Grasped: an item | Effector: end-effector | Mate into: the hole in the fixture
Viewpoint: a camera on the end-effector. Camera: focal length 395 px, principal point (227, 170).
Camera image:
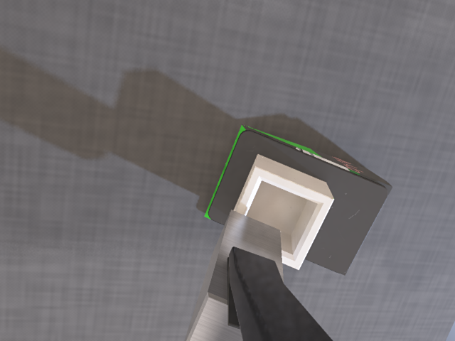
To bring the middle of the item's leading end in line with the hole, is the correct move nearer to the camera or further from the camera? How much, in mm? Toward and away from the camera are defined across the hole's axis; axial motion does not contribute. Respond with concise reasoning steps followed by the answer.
Leading end at (245, 241), hole at (277, 219)
Gap along the axis ≈ 1.3 mm
Pushed straight in, it lands at (245, 240)
Its miss has a component of 23.9 px further from the camera
Scale that way ≈ 1.85 px/mm
Offset = 23.9 / 1.85 = 12.9 mm
Answer: Nearer, 12.9 mm

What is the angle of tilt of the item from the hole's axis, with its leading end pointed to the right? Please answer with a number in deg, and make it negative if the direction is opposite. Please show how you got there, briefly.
Leading end at (245, 241)
50 mm back along its center line: (238, 293)
If it were straight, that would be at (236, 293)
The difference has a component of 1.6 px to the right
At about 2.59 px/mm, that's 1.6 / 2.59 = 0.6 mm
Its tail end leans asin(0.6 / 50) = 1° that way, so its leading end points to the left
Answer: -1
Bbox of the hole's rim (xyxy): [238, 181, 318, 256]
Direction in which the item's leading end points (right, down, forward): [0.10, -0.23, 0.97]
